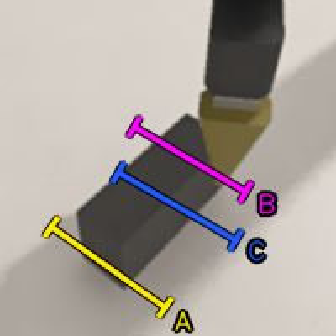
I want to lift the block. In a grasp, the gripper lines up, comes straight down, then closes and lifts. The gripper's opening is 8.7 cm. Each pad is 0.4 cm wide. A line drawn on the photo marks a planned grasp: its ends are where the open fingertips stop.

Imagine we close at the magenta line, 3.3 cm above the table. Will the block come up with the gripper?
Yes.
